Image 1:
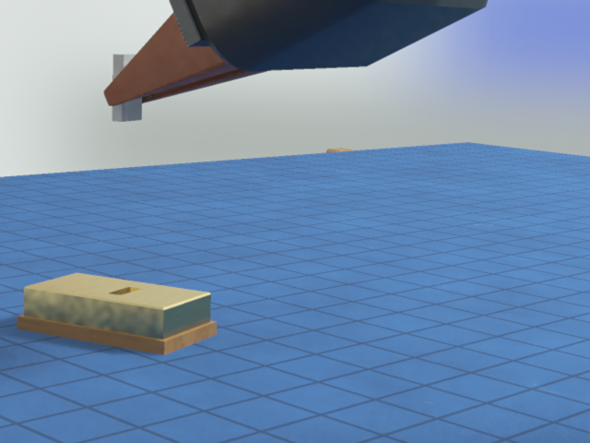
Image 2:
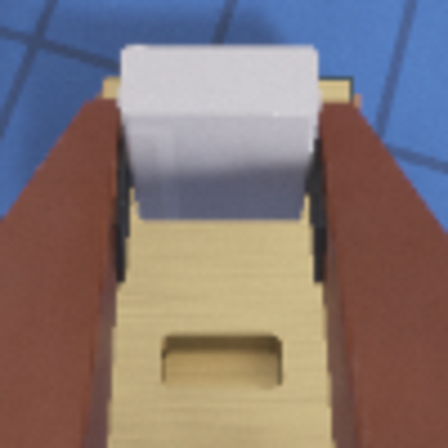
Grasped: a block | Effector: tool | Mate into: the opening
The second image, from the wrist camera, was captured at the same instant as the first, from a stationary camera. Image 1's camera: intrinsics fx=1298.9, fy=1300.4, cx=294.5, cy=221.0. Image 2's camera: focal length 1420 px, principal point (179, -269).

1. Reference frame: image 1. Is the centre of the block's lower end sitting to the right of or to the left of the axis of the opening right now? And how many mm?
0 mm
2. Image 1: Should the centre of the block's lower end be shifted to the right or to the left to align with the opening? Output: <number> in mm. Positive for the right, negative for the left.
0
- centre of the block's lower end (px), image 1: (126, 120)
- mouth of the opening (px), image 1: (124, 291)
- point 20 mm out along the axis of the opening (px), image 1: (125, 244)
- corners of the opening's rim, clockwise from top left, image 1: (107, 293), (129, 286), (141, 288), (120, 295)
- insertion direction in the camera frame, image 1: [-0.04, 0.99, 0.16]
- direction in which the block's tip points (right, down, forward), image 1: [-0.04, 0.99, 0.16]
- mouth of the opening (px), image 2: (221, 361)
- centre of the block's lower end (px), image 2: (219, 191)
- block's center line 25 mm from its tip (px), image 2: (219, 90)
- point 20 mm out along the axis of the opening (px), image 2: (221, 325)
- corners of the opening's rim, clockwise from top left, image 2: (161, 333), (282, 334), (283, 388), (160, 387)
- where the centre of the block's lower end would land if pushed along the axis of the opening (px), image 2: (221, 360)
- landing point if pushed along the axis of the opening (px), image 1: (124, 291)
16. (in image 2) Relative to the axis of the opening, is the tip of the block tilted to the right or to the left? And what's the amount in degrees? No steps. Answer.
0°
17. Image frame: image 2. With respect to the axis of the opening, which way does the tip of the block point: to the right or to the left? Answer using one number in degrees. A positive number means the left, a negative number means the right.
0
